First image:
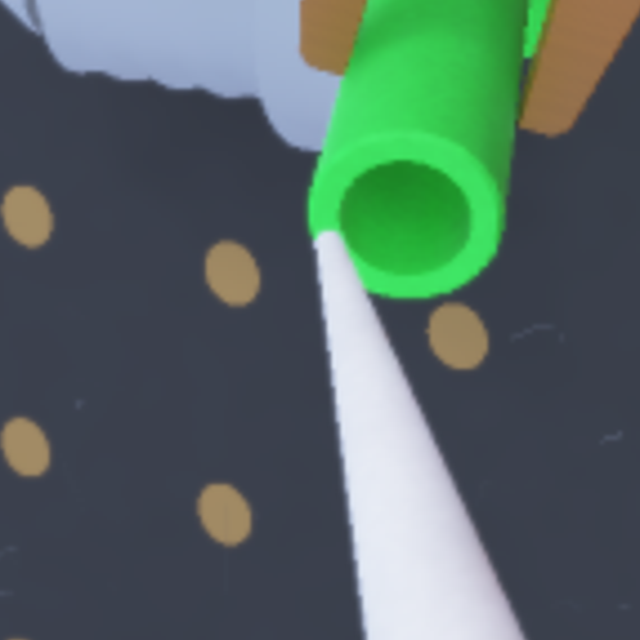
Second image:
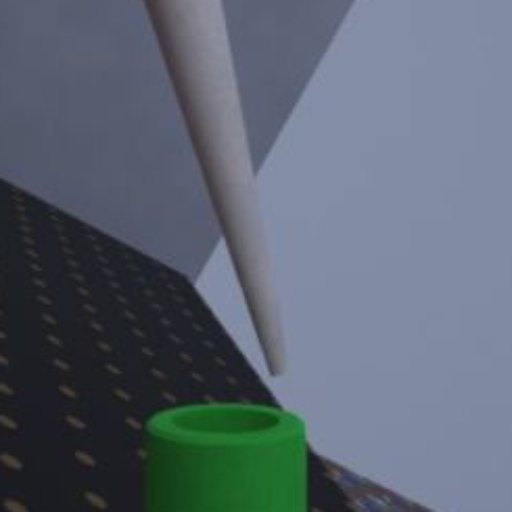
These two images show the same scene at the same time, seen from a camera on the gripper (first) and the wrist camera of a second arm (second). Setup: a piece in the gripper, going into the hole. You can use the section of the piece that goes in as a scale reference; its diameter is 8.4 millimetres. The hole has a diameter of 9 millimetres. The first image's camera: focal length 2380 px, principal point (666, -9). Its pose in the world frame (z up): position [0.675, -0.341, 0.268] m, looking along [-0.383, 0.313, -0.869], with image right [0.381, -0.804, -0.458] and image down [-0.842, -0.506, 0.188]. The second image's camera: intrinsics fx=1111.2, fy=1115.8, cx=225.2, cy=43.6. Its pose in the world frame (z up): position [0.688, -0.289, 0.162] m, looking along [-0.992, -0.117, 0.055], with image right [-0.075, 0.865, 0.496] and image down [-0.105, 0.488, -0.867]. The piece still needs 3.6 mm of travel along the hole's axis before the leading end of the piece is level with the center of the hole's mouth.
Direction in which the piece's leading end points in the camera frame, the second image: [0.25, 0.97, -0.03]
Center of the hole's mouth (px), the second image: (225, 420)
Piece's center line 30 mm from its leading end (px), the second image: (189, 23)
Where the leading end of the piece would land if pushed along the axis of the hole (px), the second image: (280, 416)

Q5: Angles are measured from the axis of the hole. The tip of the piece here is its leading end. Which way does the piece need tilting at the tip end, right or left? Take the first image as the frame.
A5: Right

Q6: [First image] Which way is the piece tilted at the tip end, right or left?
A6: Left
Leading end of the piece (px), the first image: (328, 241)
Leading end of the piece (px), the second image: (280, 372)
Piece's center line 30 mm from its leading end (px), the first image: (407, 515)
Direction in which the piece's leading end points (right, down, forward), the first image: [-0.27, -0.41, 0.87]
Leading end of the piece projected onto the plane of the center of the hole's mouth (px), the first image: (335, 214)
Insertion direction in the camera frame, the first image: [0.00, -0.42, 0.91]
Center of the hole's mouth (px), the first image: (405, 218)

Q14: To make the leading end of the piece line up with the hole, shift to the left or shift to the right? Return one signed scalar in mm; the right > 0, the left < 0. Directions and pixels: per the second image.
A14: -4.5

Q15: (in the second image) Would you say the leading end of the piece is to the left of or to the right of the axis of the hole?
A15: Right
